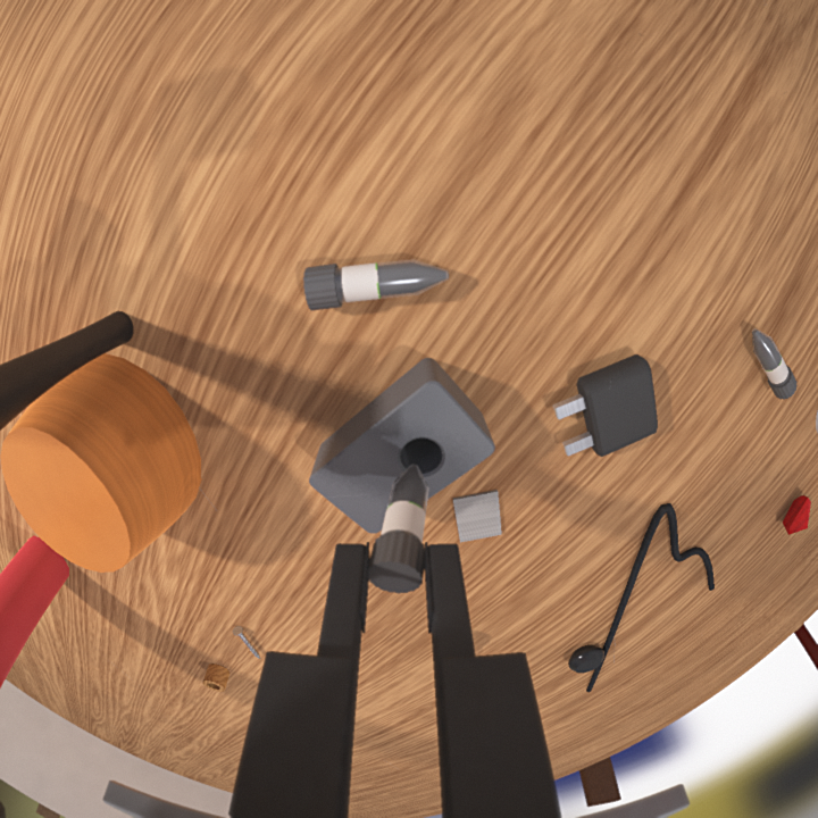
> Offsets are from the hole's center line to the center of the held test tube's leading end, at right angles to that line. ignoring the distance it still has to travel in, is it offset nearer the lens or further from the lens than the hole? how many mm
further from the lens, 3.5 mm
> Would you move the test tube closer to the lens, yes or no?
Yes
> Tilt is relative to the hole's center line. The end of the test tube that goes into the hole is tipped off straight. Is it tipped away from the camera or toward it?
toward
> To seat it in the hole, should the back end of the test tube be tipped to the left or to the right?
right
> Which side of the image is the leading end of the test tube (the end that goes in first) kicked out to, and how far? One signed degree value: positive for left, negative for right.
-8°
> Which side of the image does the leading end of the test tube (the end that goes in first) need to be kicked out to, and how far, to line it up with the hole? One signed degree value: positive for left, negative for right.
8°
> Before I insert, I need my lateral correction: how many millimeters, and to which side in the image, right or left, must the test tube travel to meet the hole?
3.3 mm, right
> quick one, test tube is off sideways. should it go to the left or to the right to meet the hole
to the right
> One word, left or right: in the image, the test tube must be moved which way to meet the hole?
right
